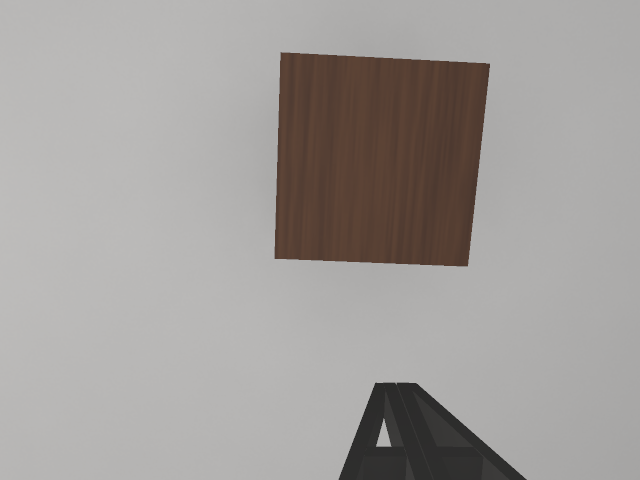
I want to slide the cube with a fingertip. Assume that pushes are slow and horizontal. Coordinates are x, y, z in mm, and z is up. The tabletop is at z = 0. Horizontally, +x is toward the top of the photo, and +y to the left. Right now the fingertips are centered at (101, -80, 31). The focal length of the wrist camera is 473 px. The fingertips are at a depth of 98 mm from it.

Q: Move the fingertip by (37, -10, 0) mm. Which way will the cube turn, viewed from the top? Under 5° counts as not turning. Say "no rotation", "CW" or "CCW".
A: CCW

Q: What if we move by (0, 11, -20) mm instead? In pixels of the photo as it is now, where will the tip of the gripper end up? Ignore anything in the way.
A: (337, 355)

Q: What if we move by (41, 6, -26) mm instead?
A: (358, 189)

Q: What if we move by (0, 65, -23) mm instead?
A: (122, 352)
